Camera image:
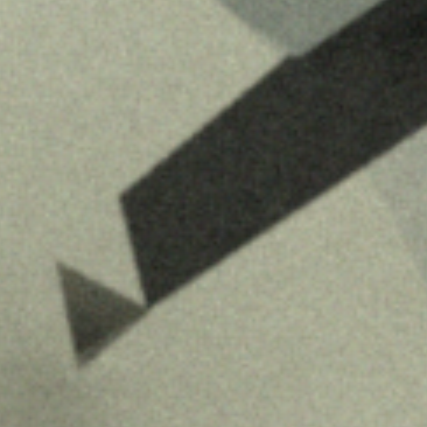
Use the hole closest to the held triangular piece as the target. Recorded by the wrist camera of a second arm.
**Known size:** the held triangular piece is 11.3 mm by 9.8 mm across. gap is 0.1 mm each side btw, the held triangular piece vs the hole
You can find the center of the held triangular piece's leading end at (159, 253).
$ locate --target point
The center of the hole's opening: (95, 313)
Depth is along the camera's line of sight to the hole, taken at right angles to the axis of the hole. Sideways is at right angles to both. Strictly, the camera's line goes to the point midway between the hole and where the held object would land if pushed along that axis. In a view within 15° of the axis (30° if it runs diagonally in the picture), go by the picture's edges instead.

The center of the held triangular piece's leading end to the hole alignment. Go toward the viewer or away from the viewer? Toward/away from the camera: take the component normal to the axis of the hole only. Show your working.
Tip at (159, 253), hole at (95, 313)
Gap along the axis ≈ 11.4 mm
Pushed straight in, it lands at (104, 288)
Its miss has a component of 20.2 px away from the viewer
Scale that way ≈ 8.21 px/mm
Offset = 20.2 / 8.21 = 2.5 mm
Answer: Toward
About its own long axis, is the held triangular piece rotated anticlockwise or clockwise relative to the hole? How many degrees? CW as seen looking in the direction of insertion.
Anticlockwise, 2°
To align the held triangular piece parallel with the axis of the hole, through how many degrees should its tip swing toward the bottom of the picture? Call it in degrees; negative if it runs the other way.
-2
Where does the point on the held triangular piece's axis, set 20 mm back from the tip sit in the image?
(267, 175)
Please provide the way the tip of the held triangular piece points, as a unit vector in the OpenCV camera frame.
[-0.54, 0.14, 0.83]
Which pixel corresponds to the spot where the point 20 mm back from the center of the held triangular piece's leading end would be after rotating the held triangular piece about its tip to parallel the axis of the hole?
(274, 179)
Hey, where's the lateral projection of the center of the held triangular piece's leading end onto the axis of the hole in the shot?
(150, 279)
